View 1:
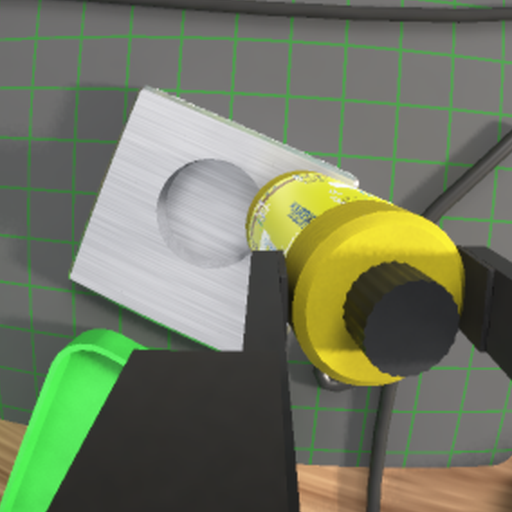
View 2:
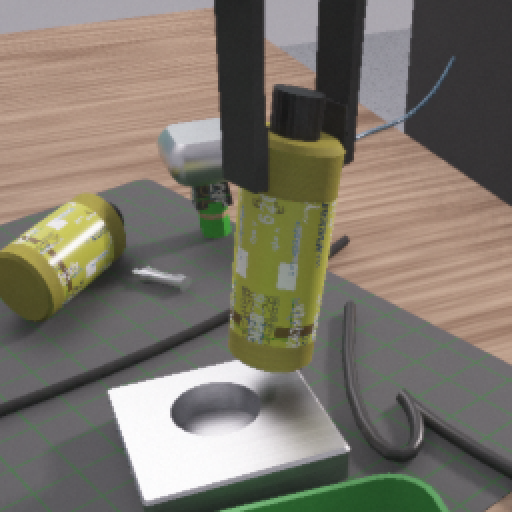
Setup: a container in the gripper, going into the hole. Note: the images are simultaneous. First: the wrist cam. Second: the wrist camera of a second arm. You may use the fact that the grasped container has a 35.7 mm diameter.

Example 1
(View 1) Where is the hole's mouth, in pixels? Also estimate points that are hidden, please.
(210, 214)
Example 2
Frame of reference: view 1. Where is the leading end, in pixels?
(299, 224)
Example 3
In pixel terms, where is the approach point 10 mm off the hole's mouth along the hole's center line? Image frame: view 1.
(205, 218)
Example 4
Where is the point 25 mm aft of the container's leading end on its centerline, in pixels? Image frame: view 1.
(318, 242)
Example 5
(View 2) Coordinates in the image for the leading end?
(269, 355)
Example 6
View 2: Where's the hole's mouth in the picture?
(215, 408)
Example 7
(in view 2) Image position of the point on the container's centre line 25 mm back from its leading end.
(276, 294)
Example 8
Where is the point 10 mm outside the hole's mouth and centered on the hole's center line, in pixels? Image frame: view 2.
(212, 387)
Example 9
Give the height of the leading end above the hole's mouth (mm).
11 mm
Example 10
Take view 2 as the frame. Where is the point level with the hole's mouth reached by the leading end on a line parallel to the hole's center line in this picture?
(271, 378)
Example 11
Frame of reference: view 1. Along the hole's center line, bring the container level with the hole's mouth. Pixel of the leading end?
(299, 219)
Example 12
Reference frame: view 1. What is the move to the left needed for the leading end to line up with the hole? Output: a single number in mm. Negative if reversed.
31
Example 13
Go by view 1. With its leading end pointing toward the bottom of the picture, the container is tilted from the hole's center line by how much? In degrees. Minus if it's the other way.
-2
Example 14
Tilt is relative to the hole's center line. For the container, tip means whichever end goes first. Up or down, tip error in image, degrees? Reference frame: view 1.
Up 2°
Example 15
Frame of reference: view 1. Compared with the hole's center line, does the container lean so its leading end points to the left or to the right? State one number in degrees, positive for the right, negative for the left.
-12
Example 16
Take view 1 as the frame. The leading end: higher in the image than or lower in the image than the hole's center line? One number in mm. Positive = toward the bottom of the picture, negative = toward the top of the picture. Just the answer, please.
1
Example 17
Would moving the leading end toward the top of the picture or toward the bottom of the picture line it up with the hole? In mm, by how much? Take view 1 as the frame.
Up, 1 mm
